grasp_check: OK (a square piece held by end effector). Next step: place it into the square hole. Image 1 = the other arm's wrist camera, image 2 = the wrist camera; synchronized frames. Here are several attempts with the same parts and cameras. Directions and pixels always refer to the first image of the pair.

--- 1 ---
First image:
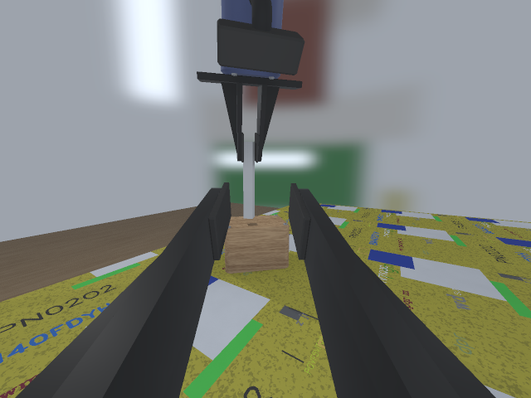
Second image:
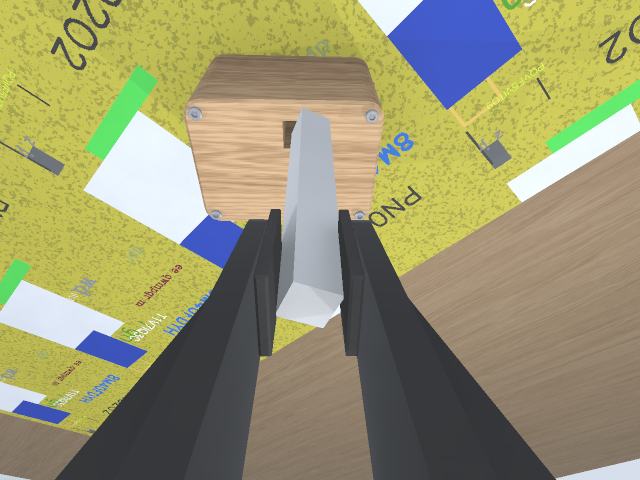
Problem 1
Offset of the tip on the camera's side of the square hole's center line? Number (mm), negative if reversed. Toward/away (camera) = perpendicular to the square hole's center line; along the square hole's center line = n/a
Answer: 10.1

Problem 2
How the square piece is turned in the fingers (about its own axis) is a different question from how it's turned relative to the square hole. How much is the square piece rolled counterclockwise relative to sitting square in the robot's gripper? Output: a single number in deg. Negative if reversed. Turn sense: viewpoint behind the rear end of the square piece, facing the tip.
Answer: -22

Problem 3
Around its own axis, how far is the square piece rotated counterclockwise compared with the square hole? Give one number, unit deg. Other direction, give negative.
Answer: -22

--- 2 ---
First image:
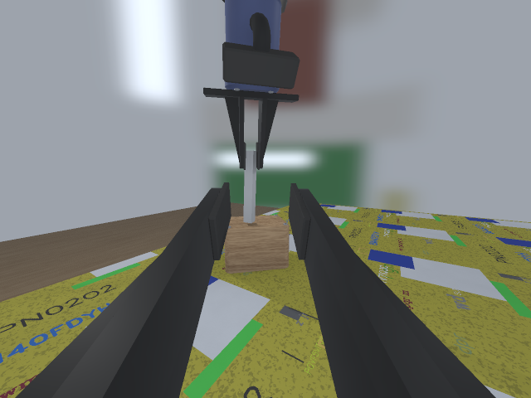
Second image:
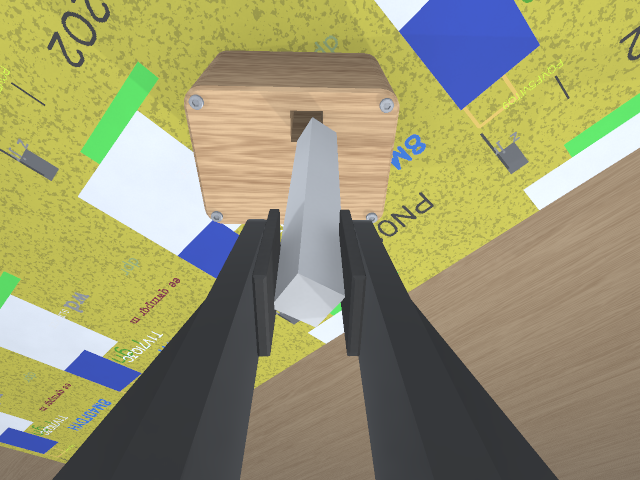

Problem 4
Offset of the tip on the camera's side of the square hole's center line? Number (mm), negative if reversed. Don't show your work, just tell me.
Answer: -2.1

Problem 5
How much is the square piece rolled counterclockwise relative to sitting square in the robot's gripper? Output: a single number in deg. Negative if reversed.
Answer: -32

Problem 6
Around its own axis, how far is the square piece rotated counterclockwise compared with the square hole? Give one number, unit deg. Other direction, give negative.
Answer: -32
